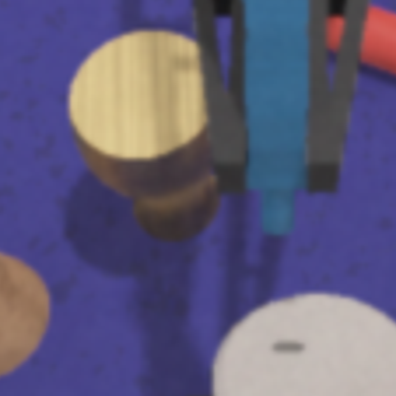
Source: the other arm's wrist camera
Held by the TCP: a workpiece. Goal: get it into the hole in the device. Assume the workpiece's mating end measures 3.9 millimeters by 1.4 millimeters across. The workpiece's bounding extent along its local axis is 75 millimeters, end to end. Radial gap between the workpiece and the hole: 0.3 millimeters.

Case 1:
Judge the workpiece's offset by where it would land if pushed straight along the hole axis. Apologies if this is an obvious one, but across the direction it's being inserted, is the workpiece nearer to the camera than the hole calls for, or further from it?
further
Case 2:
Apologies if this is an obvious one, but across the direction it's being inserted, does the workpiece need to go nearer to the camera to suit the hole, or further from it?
nearer
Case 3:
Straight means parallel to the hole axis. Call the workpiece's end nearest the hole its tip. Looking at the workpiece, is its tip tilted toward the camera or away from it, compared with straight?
away
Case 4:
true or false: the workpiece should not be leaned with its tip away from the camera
true
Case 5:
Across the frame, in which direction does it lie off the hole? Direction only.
left
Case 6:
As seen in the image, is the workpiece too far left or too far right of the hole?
Too far left
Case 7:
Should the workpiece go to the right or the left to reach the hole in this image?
The right
